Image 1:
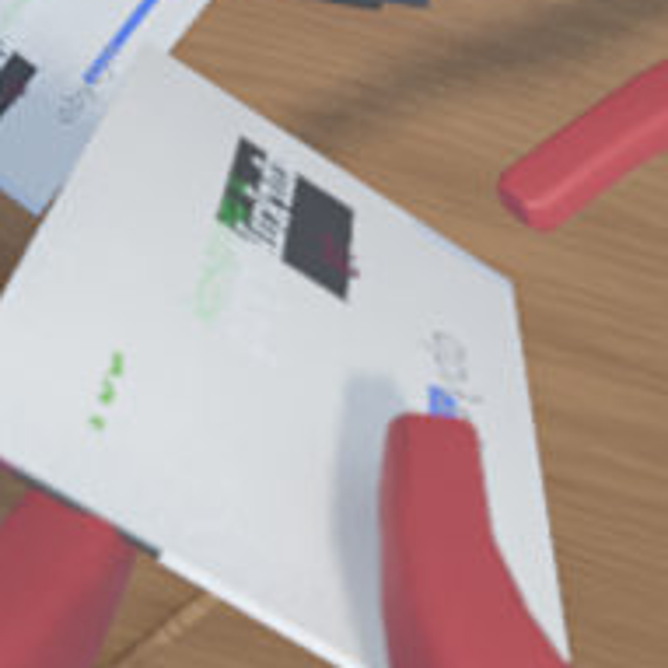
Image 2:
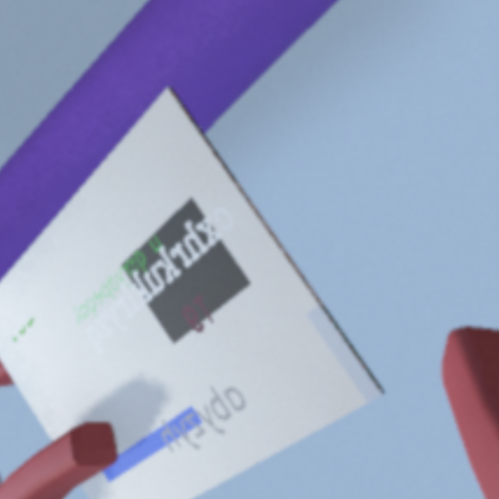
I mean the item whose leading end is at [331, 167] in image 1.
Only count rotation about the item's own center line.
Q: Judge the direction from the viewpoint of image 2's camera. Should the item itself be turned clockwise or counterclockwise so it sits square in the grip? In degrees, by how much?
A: 28° clockwise
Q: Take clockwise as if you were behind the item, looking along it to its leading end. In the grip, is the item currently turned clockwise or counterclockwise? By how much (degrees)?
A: 28° clockwise
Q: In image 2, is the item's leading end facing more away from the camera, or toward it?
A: toward
